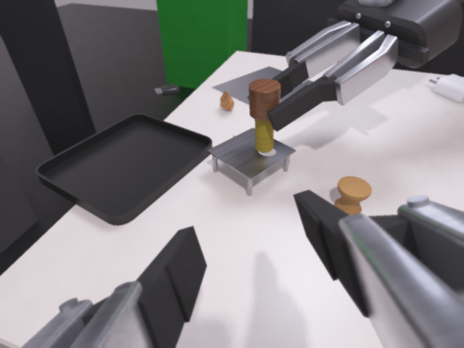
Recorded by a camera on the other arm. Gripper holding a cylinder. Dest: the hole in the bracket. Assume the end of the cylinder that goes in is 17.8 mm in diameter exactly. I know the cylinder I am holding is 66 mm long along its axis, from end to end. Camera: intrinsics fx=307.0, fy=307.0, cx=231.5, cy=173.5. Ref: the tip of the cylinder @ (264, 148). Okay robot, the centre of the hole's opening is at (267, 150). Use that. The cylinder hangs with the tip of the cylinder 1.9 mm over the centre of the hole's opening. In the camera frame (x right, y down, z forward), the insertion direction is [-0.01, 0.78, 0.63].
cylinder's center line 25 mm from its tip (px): (264, 126)
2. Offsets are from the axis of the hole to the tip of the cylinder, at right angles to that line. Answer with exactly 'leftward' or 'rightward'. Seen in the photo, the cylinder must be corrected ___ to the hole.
rightward
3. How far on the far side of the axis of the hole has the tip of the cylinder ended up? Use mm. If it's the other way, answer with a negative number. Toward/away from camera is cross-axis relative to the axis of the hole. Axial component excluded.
0
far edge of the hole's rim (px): (267, 145)
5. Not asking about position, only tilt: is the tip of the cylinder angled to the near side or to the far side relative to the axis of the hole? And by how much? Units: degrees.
far side, 1°
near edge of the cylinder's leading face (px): (263, 152)
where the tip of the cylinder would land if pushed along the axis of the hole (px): (264, 150)
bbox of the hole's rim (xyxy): [258, 145, 276, 156]
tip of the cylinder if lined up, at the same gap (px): (267, 149)
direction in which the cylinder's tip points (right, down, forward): [0.06, 0.76, 0.64]
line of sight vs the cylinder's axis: 55°
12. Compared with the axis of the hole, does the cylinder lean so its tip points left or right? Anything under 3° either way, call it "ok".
right
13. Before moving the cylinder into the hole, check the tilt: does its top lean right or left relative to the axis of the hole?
left
